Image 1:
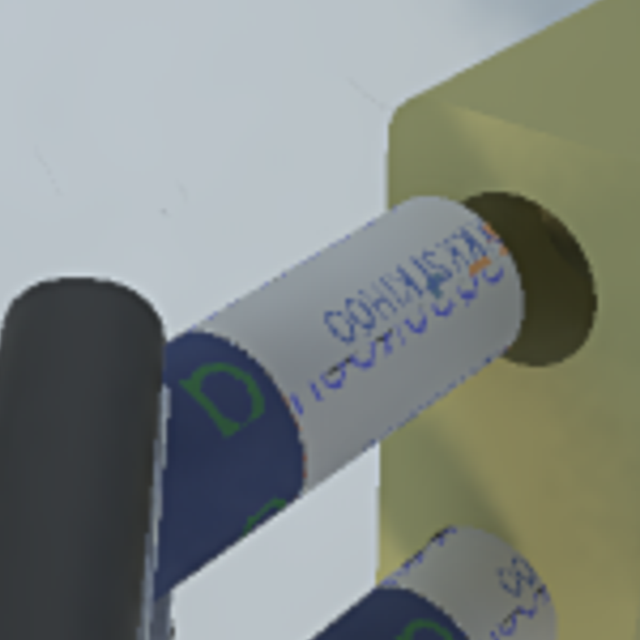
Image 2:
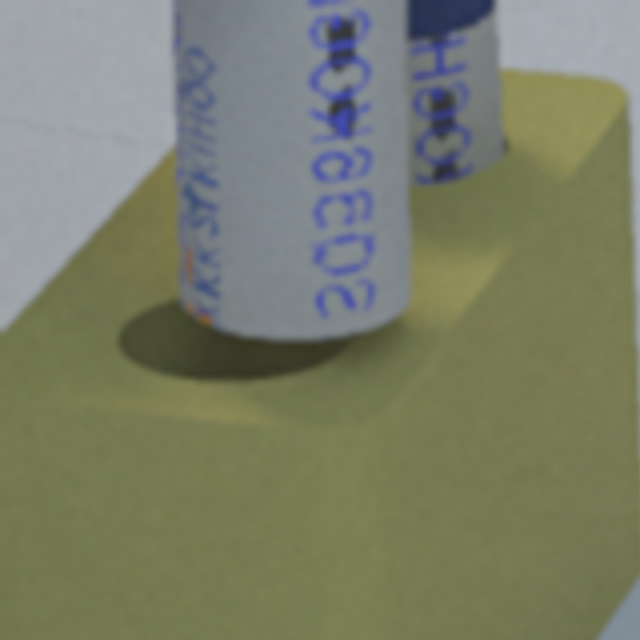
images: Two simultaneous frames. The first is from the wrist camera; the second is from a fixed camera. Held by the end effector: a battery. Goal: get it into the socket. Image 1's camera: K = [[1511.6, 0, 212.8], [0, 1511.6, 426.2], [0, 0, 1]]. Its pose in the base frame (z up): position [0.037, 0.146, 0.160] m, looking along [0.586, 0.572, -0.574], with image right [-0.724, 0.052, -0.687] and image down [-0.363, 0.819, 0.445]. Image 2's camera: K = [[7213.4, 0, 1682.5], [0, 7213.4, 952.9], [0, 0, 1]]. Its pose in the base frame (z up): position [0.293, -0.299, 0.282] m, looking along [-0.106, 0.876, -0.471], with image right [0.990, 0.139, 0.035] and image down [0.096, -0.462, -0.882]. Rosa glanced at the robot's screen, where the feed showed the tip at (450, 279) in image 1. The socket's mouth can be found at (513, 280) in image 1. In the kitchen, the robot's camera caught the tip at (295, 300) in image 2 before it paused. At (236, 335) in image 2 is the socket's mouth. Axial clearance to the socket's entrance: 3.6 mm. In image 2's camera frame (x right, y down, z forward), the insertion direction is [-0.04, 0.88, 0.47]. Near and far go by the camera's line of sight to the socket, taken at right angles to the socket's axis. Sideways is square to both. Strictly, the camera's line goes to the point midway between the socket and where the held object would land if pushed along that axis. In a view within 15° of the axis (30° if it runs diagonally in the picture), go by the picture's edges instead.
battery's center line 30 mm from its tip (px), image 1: (244, 413)
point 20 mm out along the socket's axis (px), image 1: (390, 364)
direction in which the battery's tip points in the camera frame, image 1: [0.70, -0.46, 0.54]
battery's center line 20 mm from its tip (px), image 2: (290, 67)
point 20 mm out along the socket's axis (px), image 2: (221, 105)
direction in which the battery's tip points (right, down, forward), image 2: [-0.06, 0.89, 0.45]
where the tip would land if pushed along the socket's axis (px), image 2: (298, 340)
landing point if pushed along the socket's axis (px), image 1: (471, 266)

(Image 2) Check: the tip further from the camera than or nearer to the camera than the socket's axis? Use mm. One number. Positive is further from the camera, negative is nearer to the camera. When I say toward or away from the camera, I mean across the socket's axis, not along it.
-2

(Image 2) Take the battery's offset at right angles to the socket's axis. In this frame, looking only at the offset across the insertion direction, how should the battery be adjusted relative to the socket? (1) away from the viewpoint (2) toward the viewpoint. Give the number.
1

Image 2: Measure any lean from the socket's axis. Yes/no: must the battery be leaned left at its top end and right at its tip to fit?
yes

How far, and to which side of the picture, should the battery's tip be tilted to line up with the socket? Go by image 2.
2° to the right
